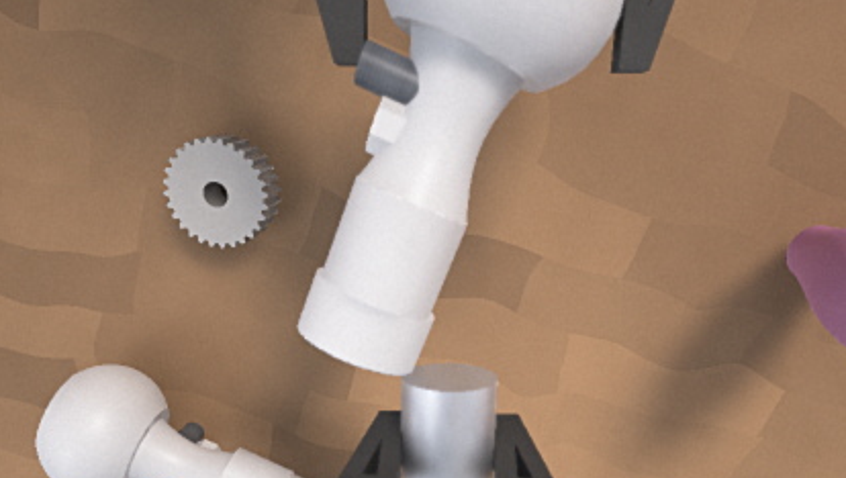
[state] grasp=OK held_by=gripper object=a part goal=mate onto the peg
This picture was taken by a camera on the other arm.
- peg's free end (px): [449, 376]
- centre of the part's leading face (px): [355, 348]
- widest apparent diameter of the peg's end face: 95 px
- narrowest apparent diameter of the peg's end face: 29 px
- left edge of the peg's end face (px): [401, 376]
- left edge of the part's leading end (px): [297, 325]
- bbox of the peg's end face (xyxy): [401, 363, 497, 392]
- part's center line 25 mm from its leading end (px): [412, 200]
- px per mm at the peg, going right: 6.1
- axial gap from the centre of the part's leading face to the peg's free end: 3.8 mm
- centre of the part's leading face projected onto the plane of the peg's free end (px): [356, 370]
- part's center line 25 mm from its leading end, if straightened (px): [350, 187]

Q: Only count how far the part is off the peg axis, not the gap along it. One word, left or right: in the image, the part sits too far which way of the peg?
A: left

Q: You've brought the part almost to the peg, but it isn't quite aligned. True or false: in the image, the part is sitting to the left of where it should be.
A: True

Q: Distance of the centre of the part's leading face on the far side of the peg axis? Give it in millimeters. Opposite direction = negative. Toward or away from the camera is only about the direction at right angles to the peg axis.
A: 3.3

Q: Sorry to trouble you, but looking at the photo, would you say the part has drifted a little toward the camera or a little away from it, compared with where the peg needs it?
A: away

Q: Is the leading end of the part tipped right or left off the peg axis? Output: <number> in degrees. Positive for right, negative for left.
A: -22

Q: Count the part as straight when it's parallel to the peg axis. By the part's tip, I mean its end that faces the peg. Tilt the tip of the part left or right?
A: Right
